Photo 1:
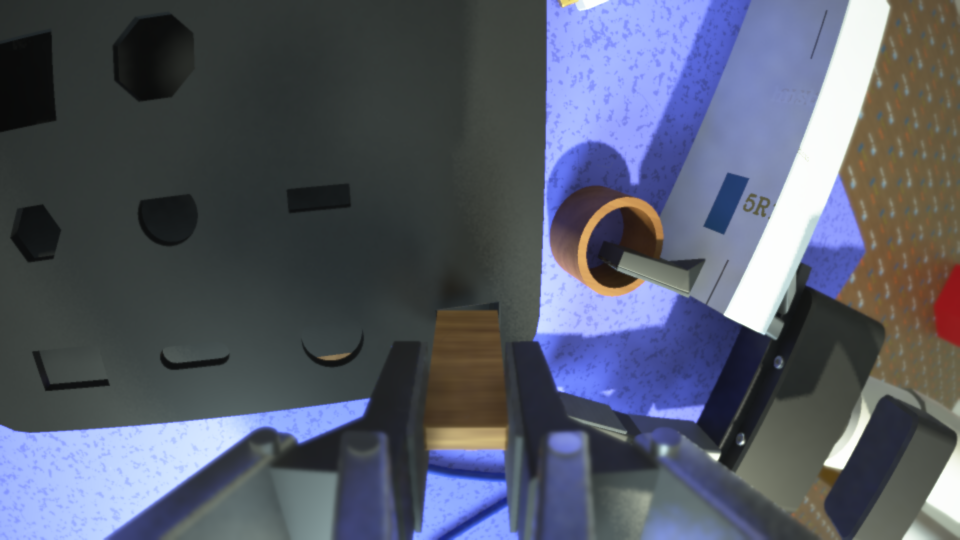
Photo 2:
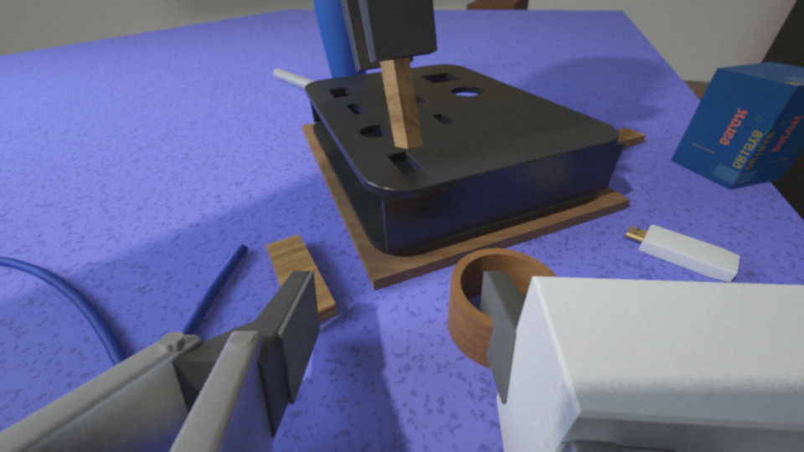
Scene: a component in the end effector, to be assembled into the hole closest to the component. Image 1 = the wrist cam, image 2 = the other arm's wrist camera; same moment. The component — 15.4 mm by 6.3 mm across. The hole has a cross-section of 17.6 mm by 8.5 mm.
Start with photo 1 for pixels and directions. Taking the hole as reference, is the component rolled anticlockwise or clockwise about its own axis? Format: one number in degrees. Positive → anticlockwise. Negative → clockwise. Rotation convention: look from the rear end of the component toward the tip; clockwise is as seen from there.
0.0

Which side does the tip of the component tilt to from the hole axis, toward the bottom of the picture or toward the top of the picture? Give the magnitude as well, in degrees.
1.7 degrees up

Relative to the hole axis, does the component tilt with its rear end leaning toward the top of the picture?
no

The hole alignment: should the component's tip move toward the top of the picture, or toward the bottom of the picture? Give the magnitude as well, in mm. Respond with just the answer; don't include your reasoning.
3 mm down

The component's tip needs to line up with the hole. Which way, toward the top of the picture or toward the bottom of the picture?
down

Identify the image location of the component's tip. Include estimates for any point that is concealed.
(467, 320)

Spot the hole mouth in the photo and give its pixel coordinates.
(469, 321)

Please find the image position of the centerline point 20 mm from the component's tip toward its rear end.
(467, 359)

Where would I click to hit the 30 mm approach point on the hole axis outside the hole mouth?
(510, 374)

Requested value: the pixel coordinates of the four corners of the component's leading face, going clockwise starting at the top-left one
(439, 311), (495, 311), (494, 329), (440, 329)

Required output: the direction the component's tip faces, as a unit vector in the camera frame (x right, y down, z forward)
[0.00, -0.36, 0.93]

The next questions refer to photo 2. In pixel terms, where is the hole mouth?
(404, 161)

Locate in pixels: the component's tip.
(408, 146)

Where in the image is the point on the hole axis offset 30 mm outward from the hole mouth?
(402, 85)

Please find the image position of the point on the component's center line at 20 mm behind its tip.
(399, 95)

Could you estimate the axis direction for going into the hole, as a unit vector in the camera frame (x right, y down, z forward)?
[0.03, 0.79, 0.61]

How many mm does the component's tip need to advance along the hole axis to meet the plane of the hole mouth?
5 mm

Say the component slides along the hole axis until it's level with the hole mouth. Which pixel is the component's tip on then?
(408, 158)

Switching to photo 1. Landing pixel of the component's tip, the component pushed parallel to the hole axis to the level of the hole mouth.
(461, 312)

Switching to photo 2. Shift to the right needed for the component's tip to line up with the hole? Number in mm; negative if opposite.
-2

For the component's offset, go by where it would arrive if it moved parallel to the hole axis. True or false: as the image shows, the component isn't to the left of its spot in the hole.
True

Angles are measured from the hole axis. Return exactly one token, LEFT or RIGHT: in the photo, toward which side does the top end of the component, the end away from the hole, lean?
LEFT

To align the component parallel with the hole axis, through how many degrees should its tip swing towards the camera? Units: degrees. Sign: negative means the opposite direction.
-16.5

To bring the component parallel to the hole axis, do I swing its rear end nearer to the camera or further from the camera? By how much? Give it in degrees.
16.5 degrees nearer
